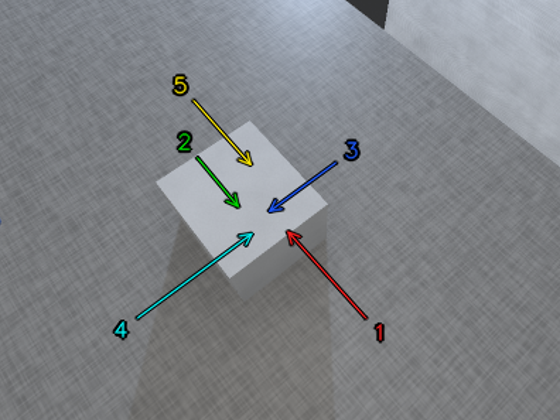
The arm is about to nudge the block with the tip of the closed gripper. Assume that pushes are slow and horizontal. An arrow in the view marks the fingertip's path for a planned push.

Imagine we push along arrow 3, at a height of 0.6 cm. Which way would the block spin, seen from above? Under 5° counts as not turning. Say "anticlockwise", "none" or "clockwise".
none
